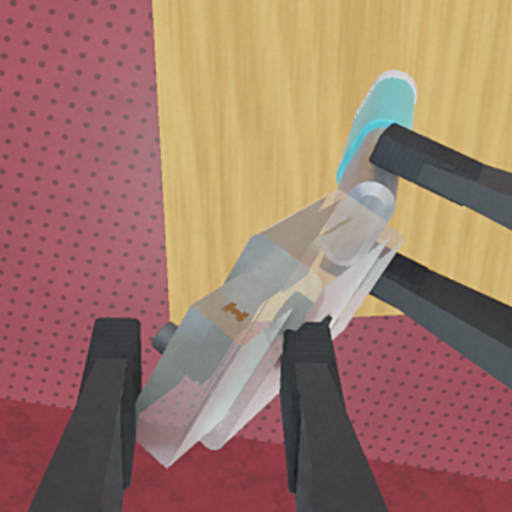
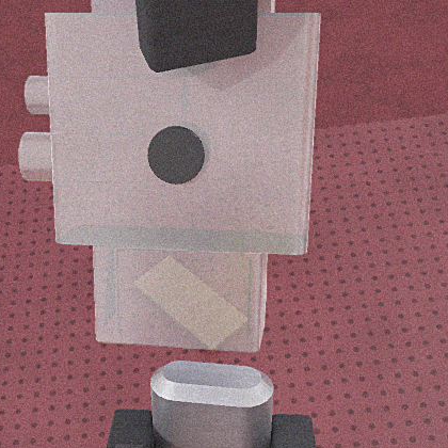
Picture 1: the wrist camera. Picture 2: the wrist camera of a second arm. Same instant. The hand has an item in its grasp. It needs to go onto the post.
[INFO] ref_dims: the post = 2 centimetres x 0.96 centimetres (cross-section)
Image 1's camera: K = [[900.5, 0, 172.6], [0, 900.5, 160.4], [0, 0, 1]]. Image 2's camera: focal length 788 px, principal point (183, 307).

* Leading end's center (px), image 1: (343, 263)
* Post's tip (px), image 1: (356, 228)
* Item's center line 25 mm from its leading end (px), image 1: (291, 303)
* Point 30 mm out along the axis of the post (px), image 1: (341, 295)
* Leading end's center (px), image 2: (183, 331)
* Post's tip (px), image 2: (211, 374)
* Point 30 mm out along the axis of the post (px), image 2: (211, 207)
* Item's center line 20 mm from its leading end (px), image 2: (183, 203)
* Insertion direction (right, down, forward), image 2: [0.02, 0.82, 0.57]
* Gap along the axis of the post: 8 mm
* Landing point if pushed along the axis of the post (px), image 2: (184, 373)
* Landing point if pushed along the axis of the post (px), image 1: (347, 246)
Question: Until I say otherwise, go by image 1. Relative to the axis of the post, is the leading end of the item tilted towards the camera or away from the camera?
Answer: Away
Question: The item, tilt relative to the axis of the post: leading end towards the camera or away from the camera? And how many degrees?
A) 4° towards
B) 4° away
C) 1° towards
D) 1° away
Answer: B
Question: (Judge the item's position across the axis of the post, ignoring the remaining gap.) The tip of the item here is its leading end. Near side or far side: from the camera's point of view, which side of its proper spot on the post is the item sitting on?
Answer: Far side
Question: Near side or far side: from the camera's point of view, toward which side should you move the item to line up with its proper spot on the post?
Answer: Near side
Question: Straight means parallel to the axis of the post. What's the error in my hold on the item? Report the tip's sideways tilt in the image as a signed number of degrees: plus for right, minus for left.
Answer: 16°
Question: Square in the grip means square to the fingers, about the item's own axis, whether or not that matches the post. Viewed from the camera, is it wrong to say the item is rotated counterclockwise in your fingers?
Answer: Yes
